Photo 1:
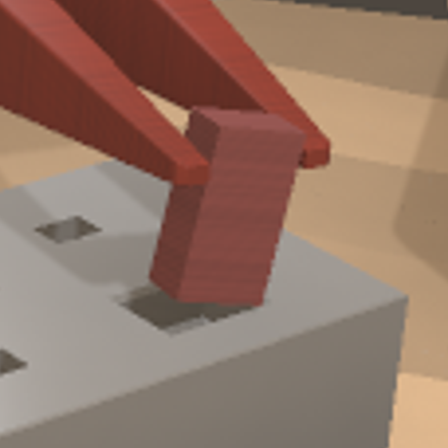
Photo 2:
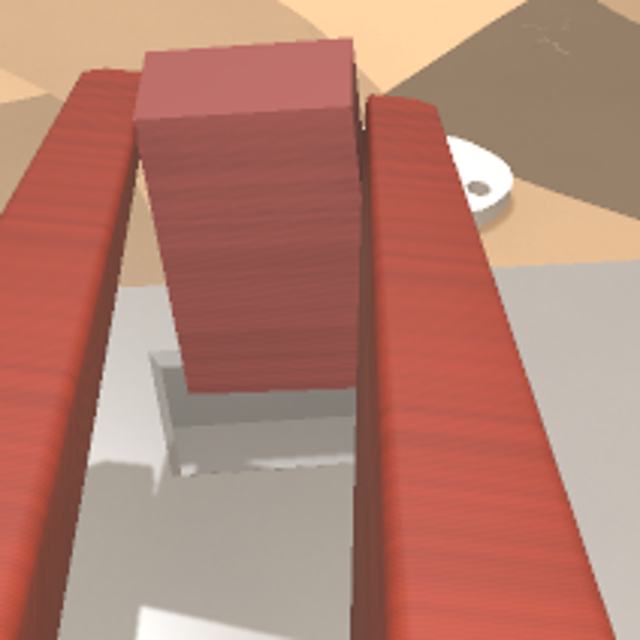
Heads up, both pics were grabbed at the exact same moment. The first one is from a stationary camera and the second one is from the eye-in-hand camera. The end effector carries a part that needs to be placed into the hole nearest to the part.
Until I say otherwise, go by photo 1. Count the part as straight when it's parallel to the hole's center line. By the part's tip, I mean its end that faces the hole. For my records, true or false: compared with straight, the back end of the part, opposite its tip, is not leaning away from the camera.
False
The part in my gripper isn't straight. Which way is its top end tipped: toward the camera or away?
Away from the camera.
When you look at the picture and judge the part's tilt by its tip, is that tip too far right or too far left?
The tip is too far left.
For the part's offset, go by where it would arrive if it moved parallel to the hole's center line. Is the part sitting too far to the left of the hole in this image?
No
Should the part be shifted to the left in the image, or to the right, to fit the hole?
It should be shifted to the left.
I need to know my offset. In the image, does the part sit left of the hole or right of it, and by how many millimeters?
Right of it, 2.8 mm
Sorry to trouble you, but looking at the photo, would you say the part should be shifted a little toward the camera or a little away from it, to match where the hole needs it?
away
